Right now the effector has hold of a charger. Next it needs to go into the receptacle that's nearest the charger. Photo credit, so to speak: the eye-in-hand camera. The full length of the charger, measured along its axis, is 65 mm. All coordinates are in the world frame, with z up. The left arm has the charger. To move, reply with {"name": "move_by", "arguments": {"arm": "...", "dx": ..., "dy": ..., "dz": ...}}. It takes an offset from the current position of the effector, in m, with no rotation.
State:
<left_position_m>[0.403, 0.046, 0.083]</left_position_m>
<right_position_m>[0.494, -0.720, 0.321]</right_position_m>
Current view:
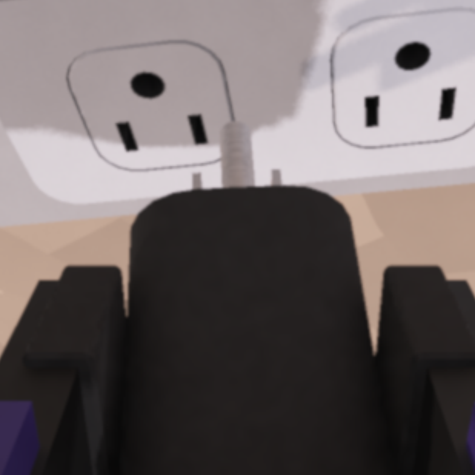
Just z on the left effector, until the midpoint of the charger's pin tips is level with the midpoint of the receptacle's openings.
{"name": "move_by", "arguments": {"arm": "left", "dx": 0.000, "dy": 0.000, "dz": -0.014}}
